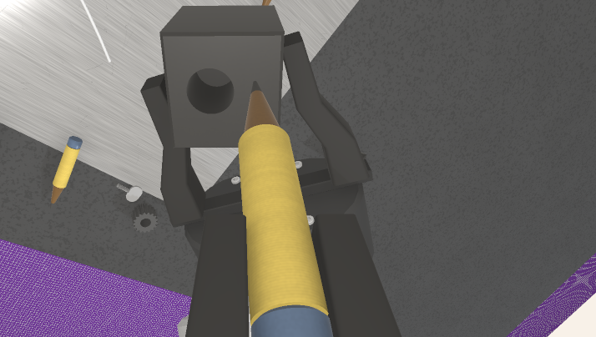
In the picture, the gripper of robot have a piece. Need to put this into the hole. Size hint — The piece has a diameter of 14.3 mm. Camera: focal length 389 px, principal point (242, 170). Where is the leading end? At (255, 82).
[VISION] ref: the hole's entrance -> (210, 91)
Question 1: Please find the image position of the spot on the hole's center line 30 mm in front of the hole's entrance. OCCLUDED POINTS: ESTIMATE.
(202, 127)
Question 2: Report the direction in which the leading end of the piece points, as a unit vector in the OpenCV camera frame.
[-0.05, -0.69, 0.72]
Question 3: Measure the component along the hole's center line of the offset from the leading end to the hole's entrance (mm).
6.4
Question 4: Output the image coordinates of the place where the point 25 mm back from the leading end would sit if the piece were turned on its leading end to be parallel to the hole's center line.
(256, 111)
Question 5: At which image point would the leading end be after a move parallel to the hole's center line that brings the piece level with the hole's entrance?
(254, 76)
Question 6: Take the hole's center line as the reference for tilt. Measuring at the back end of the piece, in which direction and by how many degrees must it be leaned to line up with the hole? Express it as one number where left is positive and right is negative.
+5°
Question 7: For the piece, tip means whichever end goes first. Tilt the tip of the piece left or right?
Right
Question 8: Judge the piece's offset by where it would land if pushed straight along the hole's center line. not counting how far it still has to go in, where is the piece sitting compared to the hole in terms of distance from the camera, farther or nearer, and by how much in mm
nearer, 7.1 mm
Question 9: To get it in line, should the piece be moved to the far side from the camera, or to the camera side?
To the far side from the camera, 7.1 mm.
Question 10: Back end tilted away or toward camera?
away
